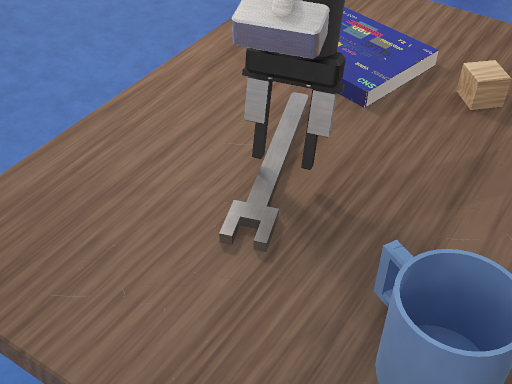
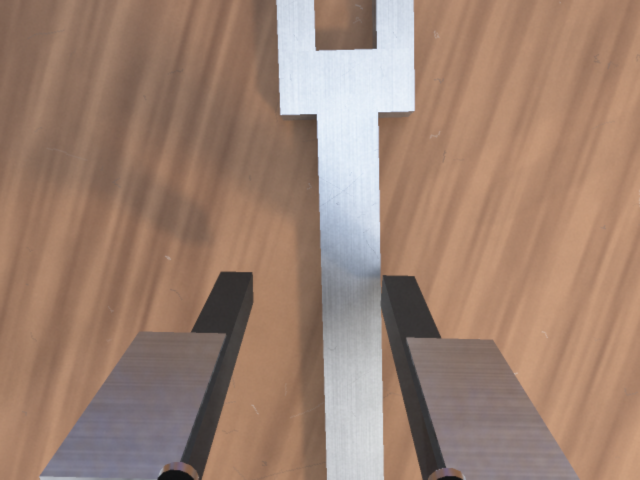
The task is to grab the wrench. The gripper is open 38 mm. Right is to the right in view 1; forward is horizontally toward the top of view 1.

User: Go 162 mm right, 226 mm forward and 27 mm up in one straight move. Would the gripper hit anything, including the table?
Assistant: No.
